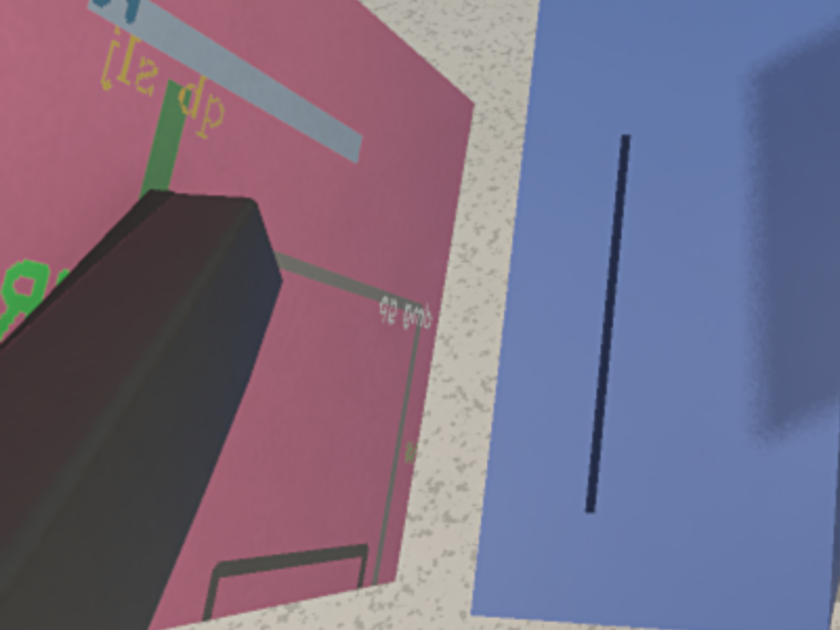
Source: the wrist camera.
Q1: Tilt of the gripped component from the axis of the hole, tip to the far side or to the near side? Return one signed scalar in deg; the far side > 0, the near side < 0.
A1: -1.0
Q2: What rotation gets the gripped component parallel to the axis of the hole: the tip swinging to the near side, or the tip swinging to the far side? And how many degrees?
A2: 1.0° to the far side
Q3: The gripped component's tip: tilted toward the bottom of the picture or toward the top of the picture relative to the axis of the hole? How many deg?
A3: 6.1° down
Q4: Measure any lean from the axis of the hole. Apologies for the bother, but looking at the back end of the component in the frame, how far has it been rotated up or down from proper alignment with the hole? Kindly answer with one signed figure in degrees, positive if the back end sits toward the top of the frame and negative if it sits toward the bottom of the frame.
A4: +6.1°
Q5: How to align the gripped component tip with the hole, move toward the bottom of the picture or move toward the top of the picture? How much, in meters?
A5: 0.0028 m up
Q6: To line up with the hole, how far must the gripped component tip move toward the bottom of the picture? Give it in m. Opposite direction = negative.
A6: -0.0028
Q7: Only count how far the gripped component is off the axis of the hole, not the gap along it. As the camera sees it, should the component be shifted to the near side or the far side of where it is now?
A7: the near side
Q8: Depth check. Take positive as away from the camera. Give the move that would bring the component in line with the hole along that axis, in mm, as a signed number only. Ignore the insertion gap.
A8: -10.9
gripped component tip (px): (434, 327)
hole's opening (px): (608, 318)
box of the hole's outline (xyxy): [585, 139, 630, 507]
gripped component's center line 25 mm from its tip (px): (327, 293)
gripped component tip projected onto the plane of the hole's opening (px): (533, 332)
